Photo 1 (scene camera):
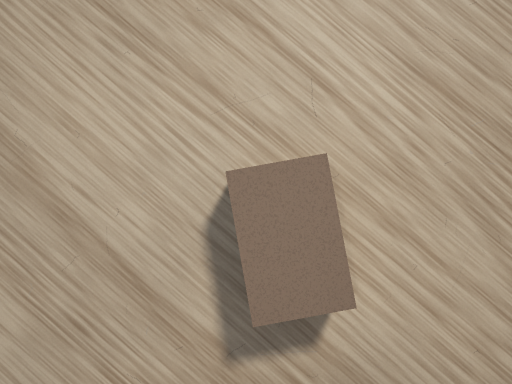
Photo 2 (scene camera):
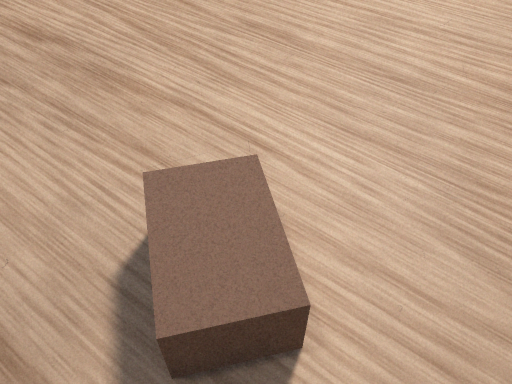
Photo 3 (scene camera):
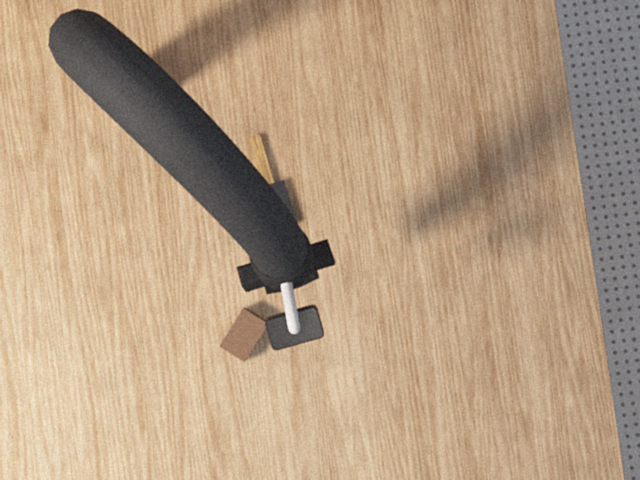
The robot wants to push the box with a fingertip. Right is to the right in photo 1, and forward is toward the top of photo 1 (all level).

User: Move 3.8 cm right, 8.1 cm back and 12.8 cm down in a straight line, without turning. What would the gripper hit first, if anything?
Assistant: Nothing
